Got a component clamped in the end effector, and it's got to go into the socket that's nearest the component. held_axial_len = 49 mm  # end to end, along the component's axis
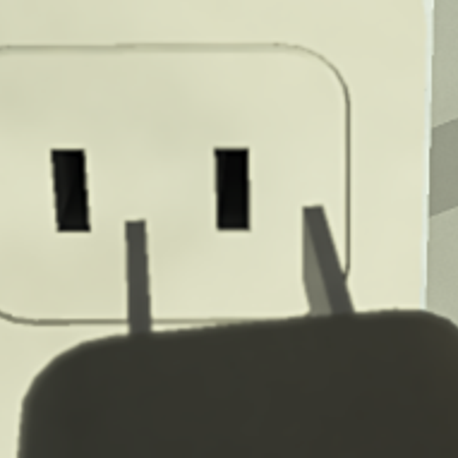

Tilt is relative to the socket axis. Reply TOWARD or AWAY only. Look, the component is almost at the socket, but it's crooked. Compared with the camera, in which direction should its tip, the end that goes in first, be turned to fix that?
TOWARD
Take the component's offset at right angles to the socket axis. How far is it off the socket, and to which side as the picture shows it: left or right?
6.1 mm to the right
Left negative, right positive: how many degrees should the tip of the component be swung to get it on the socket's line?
8°
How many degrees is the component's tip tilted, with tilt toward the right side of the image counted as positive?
-8°
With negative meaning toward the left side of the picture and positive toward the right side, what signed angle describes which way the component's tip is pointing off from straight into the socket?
-8°
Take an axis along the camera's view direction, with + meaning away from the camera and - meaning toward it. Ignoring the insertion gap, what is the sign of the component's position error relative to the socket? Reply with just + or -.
-
